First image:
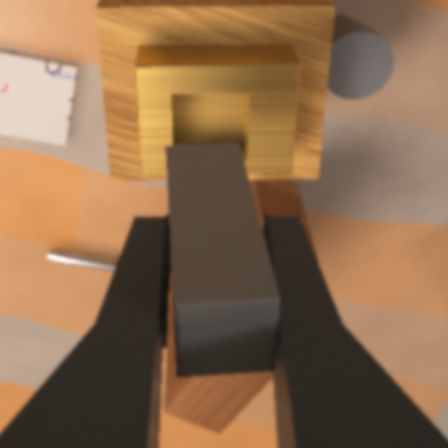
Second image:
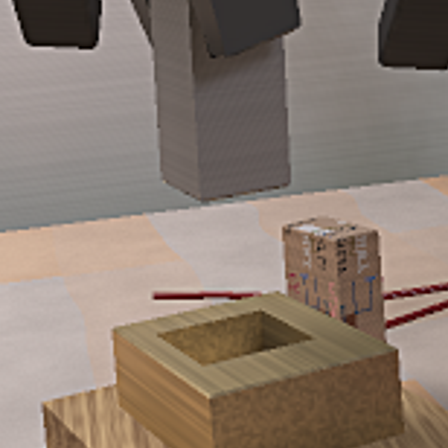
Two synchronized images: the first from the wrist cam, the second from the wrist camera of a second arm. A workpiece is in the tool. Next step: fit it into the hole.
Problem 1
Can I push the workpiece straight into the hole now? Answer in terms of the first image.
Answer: Not yet. Tilt the workpiece's tail end 3.5 degrees left, pivoting on its tip. Shift the workpiece 3 mm right and 2 mm to the far side. Then push it straight in.
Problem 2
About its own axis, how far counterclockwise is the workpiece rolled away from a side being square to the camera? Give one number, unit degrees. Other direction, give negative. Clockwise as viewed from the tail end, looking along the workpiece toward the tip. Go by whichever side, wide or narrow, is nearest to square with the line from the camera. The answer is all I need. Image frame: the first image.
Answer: -6.9
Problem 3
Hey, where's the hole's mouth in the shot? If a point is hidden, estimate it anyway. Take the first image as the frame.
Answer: [210, 128]
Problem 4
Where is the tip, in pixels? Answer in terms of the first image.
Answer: [202, 173]
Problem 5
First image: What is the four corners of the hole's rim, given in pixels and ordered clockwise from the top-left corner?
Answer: [171, 94], [249, 93], [247, 160], [173, 161]
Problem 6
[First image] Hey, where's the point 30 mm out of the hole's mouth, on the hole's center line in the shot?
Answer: [213, 182]
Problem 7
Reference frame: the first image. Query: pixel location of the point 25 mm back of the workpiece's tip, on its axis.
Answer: [210, 233]
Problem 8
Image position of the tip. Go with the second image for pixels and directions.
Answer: [225, 185]
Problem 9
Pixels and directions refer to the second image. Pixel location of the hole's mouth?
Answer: [234, 336]
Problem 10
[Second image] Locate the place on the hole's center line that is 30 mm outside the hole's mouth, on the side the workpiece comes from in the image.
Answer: [221, 183]
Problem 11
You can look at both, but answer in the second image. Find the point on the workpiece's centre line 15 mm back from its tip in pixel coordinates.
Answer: [220, 109]
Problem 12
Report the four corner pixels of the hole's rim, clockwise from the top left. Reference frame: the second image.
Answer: [155, 334], [261, 310], [315, 338], [203, 366]
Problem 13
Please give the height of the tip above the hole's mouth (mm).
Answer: 29 mm
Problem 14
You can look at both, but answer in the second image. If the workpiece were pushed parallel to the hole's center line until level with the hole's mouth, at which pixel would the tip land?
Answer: [237, 330]
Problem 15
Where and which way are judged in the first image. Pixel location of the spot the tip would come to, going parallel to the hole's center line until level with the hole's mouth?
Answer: [200, 122]
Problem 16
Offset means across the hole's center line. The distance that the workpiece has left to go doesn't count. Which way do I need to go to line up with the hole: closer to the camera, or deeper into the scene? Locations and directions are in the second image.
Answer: Closer to the camera.
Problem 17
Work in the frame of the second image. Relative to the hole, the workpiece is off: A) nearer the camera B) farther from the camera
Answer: B
